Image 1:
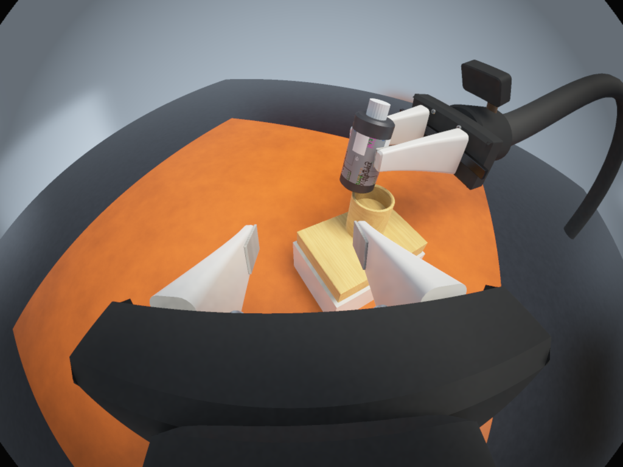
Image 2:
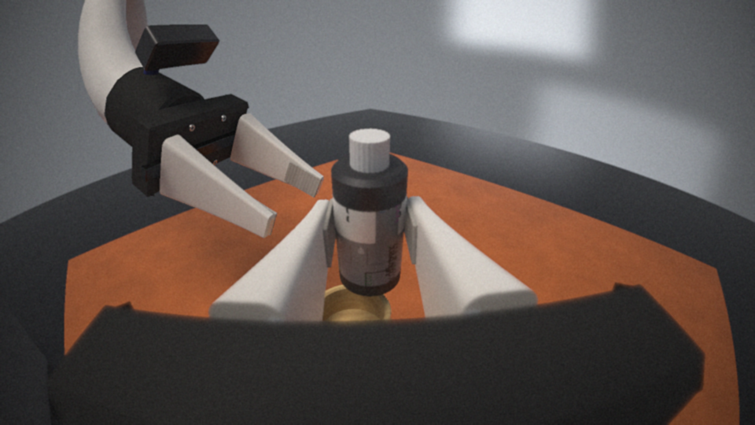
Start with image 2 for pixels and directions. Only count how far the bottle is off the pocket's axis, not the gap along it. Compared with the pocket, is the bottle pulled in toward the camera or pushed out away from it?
Pushed out
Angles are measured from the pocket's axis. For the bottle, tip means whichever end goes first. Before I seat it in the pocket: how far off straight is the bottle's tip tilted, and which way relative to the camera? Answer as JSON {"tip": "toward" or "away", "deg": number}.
{"tip": "away", "deg": 6.9}
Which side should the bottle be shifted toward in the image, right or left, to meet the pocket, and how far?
Left, 10 mm
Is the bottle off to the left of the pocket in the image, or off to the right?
It's off to the right.
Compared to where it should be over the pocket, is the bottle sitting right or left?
right
